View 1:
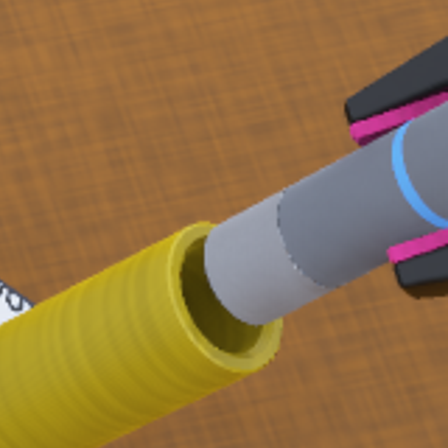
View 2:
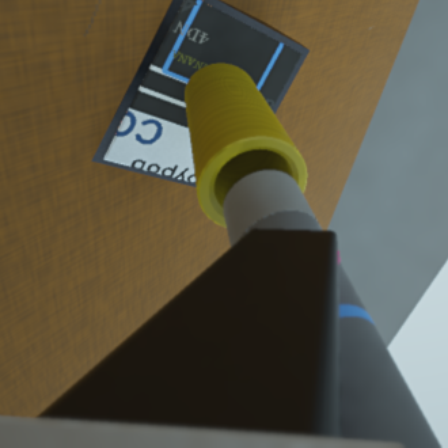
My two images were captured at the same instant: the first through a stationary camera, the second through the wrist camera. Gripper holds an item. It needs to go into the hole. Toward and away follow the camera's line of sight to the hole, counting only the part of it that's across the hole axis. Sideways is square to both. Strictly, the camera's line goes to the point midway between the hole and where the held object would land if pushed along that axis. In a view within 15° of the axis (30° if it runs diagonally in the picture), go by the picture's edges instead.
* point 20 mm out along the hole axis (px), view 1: (340, 240)
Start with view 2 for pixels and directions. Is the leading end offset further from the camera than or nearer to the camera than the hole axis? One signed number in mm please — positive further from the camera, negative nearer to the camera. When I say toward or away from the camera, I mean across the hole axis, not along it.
1.7
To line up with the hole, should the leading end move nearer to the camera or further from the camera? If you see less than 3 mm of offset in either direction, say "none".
none
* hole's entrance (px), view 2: (256, 186)
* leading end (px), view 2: (263, 202)
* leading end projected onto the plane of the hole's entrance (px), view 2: (259, 192)
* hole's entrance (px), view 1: (227, 296)
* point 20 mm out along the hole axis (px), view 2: (281, 251)
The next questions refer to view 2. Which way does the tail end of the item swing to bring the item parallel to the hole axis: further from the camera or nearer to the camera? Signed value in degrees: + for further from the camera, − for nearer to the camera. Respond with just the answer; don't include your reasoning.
-1
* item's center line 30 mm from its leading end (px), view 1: (414, 184)
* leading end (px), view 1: (241, 274)
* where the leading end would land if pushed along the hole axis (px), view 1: (221, 285)
